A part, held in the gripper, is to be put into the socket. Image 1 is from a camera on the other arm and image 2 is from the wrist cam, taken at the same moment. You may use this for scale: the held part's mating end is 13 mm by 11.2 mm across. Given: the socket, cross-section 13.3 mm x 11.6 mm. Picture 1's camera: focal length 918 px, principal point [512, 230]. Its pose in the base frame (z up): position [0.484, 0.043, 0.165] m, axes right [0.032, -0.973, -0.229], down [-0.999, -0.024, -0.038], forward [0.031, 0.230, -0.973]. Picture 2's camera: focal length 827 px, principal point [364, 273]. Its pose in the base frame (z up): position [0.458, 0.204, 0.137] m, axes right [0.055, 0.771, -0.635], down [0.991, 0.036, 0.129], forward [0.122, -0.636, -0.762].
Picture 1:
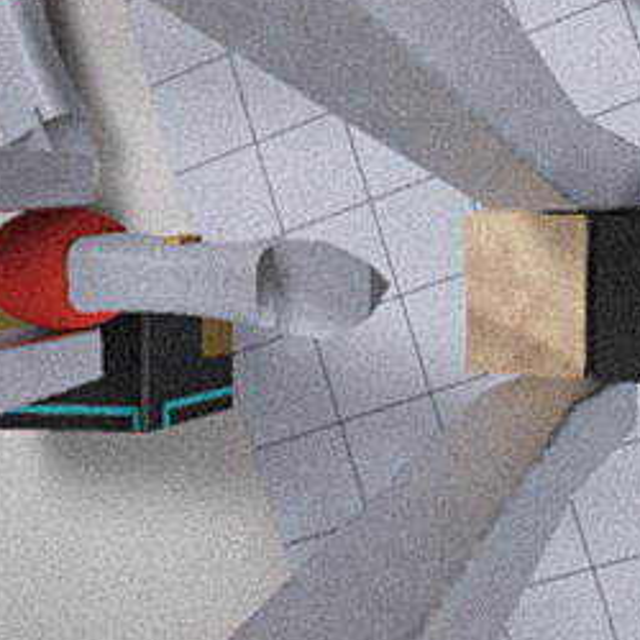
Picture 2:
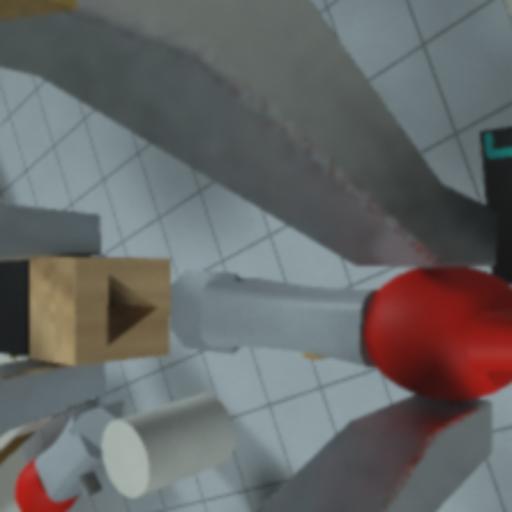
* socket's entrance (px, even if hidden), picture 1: [491, 281]
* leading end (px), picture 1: [376, 288]
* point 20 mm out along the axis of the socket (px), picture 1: [350, 275]
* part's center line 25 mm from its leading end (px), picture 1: [217, 277]
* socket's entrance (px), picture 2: [125, 309]
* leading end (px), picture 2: [180, 305]
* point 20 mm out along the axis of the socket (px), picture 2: [199, 315]
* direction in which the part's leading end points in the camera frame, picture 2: [-0.82, -0.05, 0.57]
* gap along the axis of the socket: 15.9 mm
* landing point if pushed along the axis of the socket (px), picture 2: [122, 301]
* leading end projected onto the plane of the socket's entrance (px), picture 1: [490, 293]
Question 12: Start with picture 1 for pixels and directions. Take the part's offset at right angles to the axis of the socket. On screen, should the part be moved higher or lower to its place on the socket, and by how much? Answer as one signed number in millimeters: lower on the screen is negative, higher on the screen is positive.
+1.6 mm
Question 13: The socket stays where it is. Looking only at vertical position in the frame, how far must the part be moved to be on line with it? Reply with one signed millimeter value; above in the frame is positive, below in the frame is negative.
+1.6 mm
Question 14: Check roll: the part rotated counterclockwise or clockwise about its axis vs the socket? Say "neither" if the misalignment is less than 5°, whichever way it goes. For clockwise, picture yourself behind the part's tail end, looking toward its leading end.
neither
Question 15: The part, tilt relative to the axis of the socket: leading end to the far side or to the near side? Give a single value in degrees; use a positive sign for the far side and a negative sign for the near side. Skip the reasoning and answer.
-2
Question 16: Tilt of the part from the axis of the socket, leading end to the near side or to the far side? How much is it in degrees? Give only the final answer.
2° to the near side
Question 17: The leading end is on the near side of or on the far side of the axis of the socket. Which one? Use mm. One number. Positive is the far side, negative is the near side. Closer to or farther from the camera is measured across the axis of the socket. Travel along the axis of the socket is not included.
-0.4
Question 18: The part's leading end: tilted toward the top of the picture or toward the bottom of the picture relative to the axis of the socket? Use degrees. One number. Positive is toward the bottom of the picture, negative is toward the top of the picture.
+1
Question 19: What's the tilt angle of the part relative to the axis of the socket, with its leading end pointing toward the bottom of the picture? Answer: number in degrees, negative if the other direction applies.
+1
